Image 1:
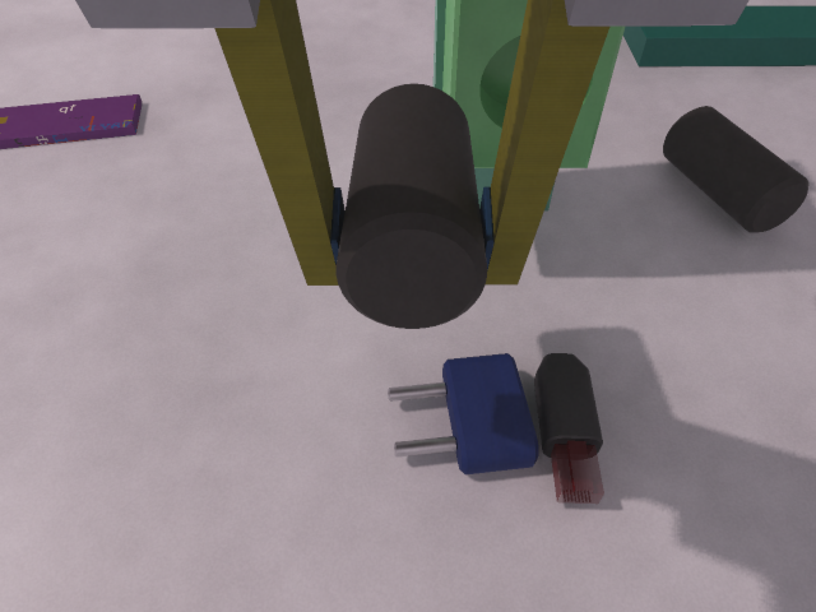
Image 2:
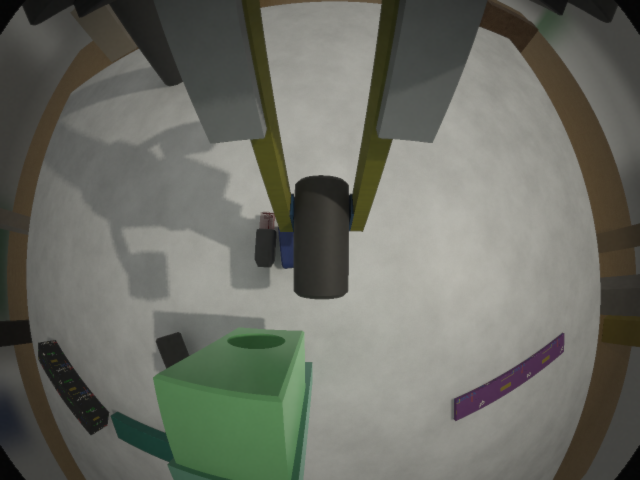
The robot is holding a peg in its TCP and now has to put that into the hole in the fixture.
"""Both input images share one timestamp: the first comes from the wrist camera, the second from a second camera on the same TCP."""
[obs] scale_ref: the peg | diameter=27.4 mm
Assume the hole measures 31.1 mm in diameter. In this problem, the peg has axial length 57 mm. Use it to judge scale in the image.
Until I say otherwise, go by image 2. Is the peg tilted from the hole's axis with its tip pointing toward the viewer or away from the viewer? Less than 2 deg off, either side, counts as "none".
Away
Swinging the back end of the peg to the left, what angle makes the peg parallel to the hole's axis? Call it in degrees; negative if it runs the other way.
0
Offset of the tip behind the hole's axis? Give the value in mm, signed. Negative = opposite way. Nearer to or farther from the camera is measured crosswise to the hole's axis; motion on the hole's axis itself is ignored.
-6.3
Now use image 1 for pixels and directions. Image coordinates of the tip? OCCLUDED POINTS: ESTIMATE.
[414, 134]
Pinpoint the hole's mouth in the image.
[535, 86]
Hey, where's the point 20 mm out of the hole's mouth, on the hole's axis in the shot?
[546, 126]
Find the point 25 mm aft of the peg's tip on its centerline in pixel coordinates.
[413, 188]
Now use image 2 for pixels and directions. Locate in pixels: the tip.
[320, 294]
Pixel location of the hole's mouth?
[256, 340]
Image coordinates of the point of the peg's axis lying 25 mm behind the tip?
[321, 244]
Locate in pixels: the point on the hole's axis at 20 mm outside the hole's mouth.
[255, 303]
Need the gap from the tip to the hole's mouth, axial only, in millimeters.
25.6
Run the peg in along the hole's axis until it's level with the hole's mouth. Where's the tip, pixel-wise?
[320, 343]
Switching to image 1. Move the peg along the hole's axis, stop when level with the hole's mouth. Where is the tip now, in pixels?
[413, 81]
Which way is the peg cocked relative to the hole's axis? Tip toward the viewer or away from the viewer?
Away
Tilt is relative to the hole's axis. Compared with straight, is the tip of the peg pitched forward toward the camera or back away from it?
The tip is pitched back away from the camera.
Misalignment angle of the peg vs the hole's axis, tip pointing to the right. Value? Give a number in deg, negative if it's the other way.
-1
